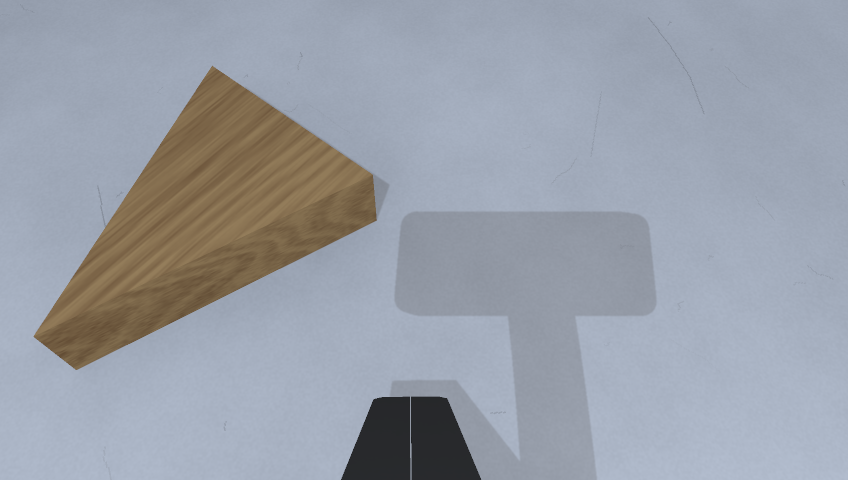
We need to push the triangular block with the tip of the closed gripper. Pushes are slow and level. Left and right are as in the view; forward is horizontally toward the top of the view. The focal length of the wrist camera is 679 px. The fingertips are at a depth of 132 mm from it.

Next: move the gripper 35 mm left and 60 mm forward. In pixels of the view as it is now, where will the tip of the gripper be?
[264, 156]

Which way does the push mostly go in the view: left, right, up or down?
up

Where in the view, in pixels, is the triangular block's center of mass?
[224, 205]

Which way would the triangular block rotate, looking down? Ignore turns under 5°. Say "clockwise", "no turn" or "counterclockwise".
counterclockwise

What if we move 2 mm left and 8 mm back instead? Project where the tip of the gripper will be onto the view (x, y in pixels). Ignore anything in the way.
[400, 450]
